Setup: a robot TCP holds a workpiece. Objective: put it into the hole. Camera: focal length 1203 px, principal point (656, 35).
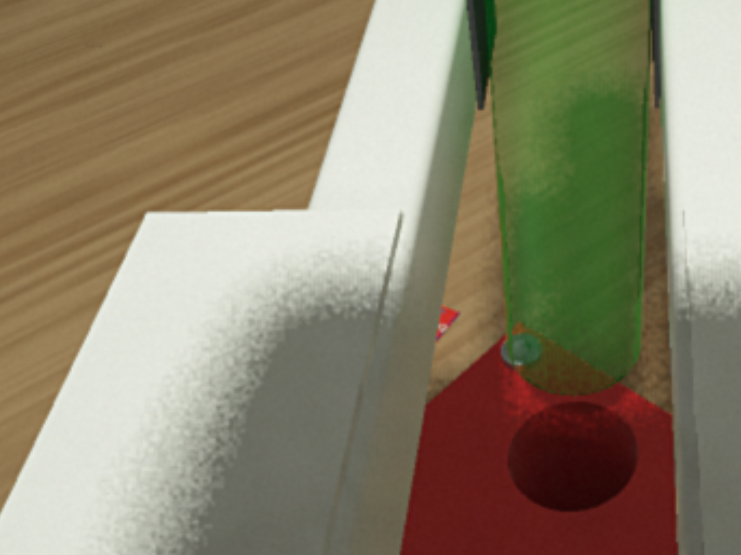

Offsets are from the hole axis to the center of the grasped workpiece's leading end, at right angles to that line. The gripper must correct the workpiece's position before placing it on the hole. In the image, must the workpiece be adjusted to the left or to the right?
To the left

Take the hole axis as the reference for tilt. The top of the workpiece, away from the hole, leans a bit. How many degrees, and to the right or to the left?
1.7° to the right

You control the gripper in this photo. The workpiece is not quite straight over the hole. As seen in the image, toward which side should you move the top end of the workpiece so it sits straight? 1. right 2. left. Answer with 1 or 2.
2

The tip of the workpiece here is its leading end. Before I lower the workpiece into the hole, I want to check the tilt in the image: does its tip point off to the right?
No
